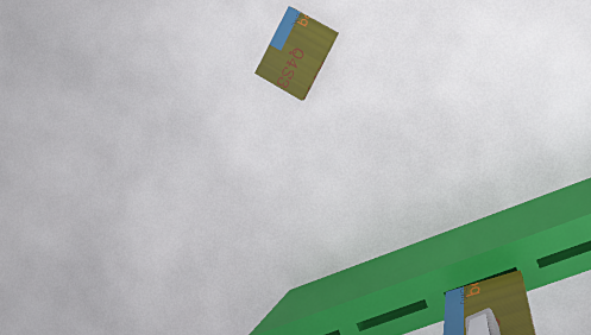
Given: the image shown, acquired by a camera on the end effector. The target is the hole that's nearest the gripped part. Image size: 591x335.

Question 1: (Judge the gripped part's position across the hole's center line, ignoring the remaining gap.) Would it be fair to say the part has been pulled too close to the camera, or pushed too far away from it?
pulled

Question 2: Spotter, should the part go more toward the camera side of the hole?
No

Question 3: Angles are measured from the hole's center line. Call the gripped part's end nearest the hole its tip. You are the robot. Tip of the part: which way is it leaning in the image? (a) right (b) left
b

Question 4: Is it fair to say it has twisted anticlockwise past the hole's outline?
No

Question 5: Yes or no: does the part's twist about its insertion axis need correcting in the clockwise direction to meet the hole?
No

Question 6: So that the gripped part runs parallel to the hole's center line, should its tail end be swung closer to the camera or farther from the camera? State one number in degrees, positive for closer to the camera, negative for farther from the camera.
9.4

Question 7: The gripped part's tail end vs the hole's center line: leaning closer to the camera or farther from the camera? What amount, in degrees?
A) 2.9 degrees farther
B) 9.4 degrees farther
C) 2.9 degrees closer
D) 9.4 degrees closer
B
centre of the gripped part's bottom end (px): (483, 283)
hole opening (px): (481, 284)
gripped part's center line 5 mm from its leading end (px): (484, 296)
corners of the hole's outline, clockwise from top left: (443, 292), (516, 266), (519, 275), (446, 301)
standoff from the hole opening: 3 mm
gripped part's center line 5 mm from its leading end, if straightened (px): (483, 294)
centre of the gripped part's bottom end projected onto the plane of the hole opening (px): (484, 277)
